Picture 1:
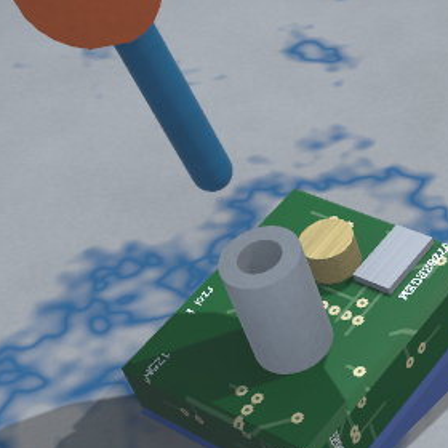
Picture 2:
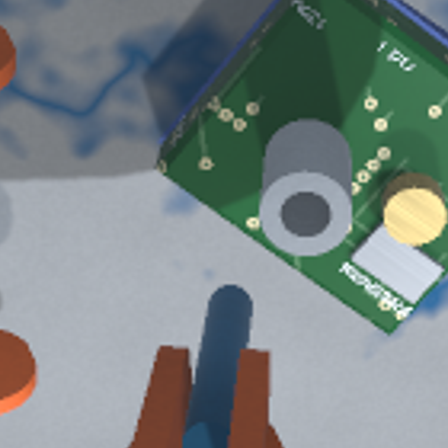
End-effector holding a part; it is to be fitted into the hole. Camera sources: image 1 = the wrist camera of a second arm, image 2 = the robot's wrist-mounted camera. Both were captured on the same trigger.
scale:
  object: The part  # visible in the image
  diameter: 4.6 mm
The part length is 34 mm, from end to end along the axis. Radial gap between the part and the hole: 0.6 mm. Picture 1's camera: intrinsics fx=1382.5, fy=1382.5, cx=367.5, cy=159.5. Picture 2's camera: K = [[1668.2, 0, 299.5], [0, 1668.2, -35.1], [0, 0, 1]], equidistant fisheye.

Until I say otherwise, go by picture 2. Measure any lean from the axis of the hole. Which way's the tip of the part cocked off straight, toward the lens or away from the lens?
Away
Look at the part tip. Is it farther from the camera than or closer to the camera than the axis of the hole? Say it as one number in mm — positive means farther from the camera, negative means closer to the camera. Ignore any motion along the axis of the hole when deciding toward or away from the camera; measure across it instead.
1.7
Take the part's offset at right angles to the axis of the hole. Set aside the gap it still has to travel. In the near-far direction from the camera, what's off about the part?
It's too far from the camera.
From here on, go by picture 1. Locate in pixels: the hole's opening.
x=259, y=256
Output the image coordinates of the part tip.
x=220, y=185
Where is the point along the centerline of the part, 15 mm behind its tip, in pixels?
x=160, y=81
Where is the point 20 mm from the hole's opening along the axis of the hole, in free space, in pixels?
x=209, y=133
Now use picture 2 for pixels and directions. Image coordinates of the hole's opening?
x=305, y=214
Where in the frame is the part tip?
x=231, y=298
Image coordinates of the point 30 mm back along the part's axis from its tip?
x=212, y=425
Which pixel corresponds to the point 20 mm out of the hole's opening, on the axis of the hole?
x=302, y=297
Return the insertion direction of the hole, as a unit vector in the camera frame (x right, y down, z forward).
[0.02, -0.28, 0.96]
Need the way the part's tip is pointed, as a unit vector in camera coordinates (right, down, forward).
[0.02, -0.17, 0.98]
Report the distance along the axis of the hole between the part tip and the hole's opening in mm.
18.4 mm
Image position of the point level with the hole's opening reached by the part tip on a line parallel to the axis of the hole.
x=241, y=223
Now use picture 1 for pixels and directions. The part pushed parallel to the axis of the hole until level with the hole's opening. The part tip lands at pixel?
x=266, y=299
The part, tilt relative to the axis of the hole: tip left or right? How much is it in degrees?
Right, 6 degrees
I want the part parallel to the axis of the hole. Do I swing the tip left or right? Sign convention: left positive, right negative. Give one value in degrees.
6
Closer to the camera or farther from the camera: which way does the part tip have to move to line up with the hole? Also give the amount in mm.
Farther, 7.3 mm
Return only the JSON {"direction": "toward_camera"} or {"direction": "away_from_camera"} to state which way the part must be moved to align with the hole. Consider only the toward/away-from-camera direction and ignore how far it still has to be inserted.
{"direction": "away_from_camera"}
